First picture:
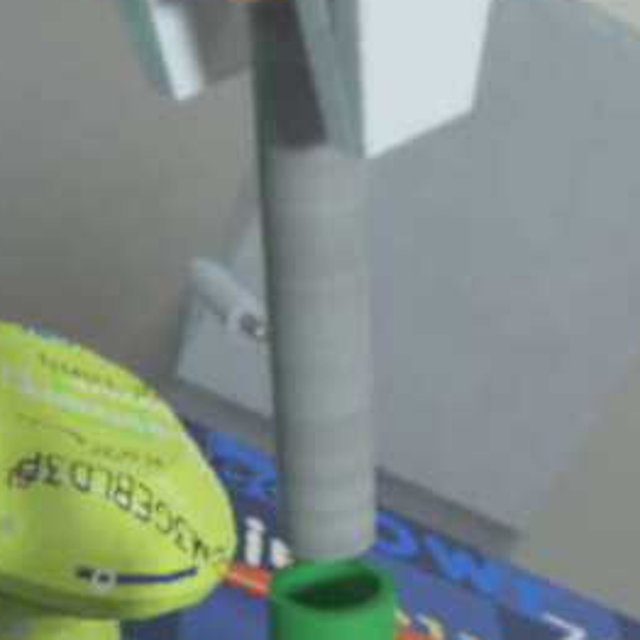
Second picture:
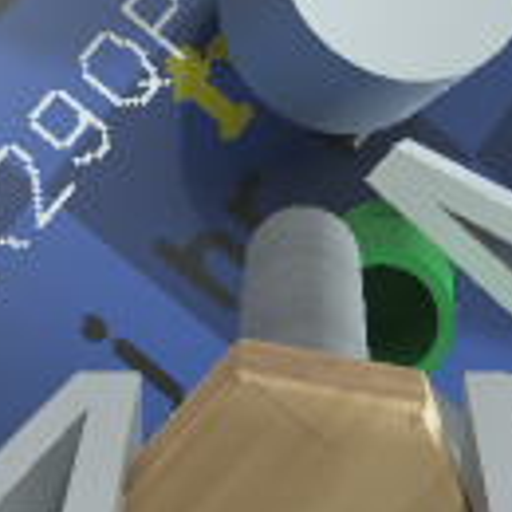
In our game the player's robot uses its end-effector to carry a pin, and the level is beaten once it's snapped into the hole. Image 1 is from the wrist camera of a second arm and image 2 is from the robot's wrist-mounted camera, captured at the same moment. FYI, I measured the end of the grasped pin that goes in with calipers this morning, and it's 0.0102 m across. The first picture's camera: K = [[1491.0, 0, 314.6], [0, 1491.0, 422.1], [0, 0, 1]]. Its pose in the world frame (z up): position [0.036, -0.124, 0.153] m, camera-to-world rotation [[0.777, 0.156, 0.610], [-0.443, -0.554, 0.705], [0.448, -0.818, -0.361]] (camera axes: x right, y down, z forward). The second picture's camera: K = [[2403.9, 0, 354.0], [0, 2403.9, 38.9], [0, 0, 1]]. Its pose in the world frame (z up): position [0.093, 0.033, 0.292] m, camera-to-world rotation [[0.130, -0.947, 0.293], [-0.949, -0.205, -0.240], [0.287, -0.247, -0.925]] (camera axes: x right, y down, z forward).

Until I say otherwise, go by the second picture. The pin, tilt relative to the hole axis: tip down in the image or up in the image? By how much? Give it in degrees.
Up, 5°

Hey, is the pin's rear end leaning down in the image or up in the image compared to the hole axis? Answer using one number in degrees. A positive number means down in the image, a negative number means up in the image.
5

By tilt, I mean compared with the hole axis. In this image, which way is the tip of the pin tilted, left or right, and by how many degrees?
Left, 3 degrees

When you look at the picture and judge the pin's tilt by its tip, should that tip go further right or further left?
The tip should go further right.

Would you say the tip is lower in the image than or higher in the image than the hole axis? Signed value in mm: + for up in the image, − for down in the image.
5.7

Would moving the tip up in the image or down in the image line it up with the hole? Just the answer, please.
Down

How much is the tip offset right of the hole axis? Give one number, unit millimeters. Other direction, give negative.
-7.0

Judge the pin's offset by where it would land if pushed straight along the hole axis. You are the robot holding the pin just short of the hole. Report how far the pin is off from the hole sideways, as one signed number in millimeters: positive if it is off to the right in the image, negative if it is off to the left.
-7.0 mm
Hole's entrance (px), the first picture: (330, 585)
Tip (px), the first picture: (327, 535)
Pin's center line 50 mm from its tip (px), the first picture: (306, 73)
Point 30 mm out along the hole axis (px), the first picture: (328, 305)
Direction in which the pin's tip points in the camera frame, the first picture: [0.04, 0.88, 0.47]
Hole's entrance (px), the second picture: (381, 321)
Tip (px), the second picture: (302, 261)
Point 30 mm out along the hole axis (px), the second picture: (373, 401)
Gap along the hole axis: 1.2 mm
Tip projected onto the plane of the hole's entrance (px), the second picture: (303, 258)
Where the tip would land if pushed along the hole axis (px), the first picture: (327, 545)

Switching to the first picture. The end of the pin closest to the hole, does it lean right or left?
It leans right.
